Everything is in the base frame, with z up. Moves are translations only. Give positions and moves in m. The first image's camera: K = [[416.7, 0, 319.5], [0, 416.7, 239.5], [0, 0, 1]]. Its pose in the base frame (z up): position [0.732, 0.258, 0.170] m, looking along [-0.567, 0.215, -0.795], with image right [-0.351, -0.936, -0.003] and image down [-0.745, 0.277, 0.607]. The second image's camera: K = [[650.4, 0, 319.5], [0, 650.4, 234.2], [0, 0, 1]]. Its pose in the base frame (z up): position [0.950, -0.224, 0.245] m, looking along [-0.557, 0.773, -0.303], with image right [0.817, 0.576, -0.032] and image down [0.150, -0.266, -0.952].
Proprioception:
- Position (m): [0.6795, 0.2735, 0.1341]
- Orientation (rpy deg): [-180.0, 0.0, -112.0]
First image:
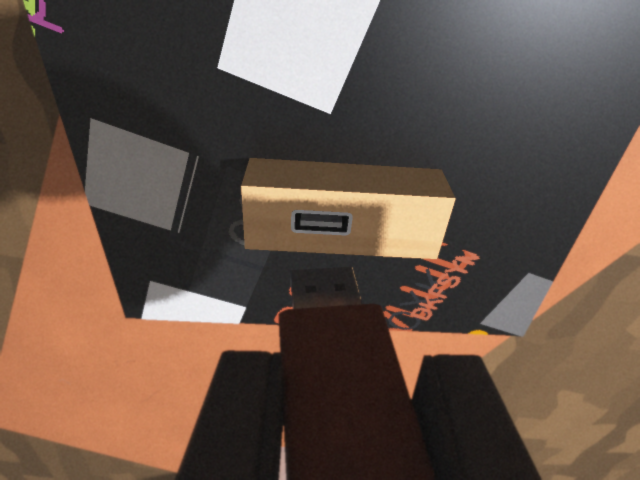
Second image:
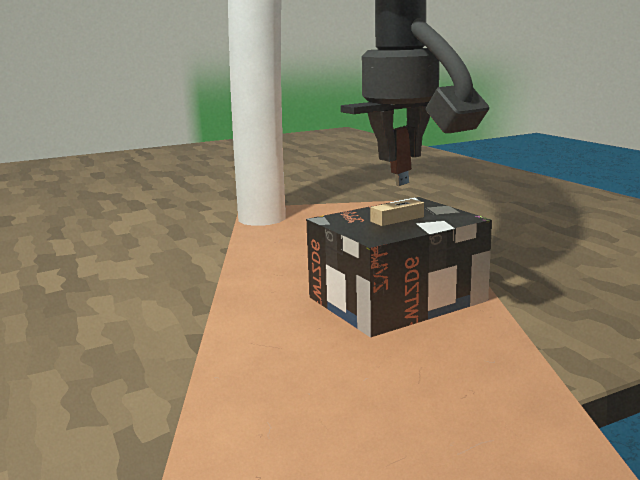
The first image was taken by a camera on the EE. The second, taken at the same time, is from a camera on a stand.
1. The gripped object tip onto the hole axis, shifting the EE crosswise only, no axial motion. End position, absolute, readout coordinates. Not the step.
[0.6795, 0.2735, 0.1341]

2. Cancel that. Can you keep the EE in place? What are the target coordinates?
[0.6795, 0.2735, 0.1341]
